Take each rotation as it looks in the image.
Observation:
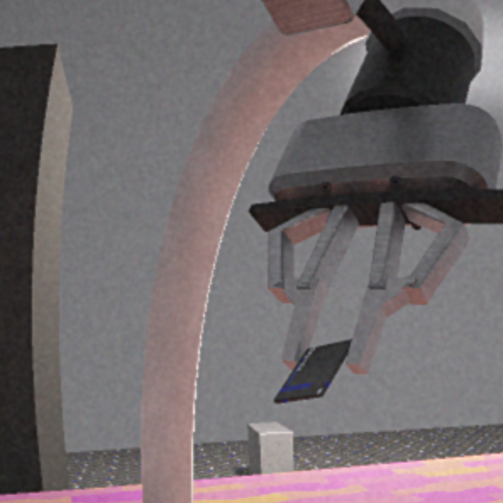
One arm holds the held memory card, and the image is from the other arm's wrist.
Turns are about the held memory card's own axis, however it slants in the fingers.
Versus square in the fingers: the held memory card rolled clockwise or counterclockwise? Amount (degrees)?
15° counterclockwise
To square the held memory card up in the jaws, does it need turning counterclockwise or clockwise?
Clockwise
